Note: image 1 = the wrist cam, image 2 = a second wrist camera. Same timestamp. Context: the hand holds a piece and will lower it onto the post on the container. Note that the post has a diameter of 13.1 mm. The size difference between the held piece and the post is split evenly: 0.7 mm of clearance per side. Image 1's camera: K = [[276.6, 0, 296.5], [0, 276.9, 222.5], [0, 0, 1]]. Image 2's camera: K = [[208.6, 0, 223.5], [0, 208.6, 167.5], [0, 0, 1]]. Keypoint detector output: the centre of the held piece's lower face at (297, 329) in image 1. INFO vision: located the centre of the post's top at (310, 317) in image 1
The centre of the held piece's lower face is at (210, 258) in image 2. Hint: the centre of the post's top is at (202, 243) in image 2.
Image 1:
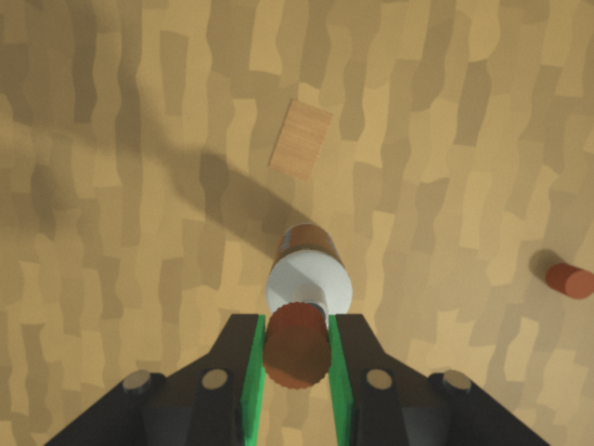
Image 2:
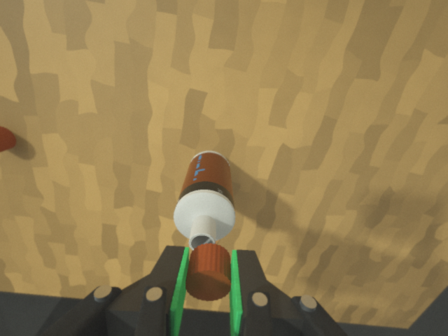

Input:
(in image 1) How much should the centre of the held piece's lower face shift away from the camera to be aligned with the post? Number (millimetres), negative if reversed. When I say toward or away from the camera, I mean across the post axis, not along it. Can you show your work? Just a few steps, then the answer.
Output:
Image 1: leading end at (297, 329), post at (310, 317)
Image 2: leading end at (210, 258), post at (202, 243)
Let g be the gap along the axis, d the offset away from image 1's camera, and s the offset to the right in image 1
s ≈ -4.3 mm
In image 1 it looks 3.3 mm out along the axis: 0.48 g + 0.87 d + 0.04 s = 3.3
In image 2 it looks 5.9 mm out along the axis: 0.7 g - 0.71 d + 0.04 s = 5.9
Solving: g = 8.2 mm, d = -0.5 mm
Final answer: 0.5
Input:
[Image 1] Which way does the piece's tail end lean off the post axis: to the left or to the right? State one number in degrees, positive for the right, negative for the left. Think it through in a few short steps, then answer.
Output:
Leading end at (297, 329)
10 mm back along its center line: (297, 349)
If it were straight, that would be at (296, 349)
The difference has a component of 0.7 px to the right
At about 3.66 px/mm, that's 0.7 / 3.66 = 0.2 mm
Its tail end leans asin(0.2 / 10) = 1° that way, so its leading end points to the left
Final answer: 1
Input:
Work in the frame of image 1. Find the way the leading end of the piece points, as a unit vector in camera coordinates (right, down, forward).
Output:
[0.00, -0.17, 0.99]
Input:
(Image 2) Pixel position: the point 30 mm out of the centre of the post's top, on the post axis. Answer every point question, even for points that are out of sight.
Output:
(195, 306)
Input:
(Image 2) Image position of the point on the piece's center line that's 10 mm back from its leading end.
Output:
(208, 278)
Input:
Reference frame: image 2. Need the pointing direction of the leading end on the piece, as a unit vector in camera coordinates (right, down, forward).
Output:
[0.00, -0.42, 0.91]
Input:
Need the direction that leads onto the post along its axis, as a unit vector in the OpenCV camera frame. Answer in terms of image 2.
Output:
[-0.02, -0.42, 0.91]
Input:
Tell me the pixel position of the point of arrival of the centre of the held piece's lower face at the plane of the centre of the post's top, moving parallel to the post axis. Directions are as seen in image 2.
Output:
(210, 245)
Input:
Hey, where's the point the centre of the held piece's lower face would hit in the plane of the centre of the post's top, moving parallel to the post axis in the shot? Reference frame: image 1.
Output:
(297, 316)
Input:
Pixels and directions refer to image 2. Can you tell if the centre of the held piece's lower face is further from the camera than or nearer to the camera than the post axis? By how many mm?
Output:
0.4 mm further
